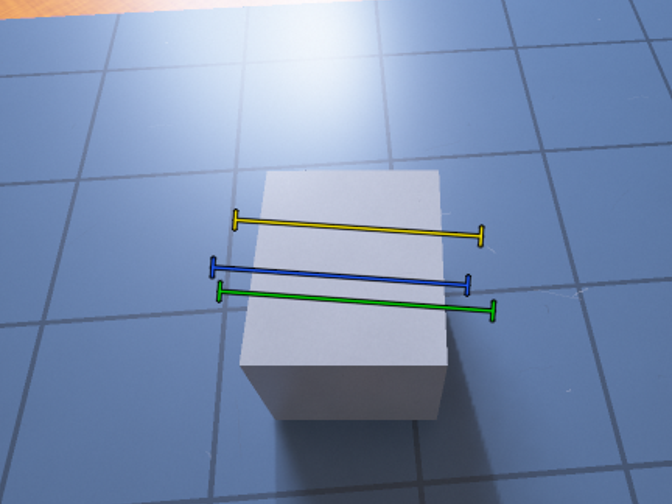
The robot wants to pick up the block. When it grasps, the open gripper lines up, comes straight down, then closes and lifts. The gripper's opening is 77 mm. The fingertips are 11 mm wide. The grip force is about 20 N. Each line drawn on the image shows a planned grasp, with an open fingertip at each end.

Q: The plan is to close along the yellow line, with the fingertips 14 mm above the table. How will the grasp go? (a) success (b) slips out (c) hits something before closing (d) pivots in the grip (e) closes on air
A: a
